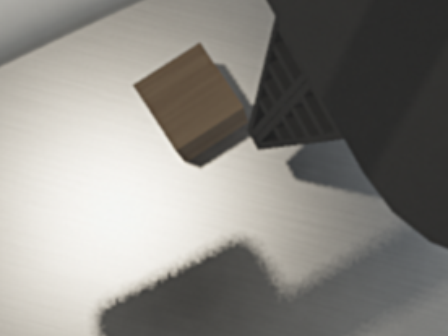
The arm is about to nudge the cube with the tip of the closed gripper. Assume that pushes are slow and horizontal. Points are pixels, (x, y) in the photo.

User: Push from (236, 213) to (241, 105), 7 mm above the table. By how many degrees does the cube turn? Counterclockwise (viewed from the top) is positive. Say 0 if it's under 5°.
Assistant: 36

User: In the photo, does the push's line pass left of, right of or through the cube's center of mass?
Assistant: Right of it

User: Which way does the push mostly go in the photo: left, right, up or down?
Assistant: up
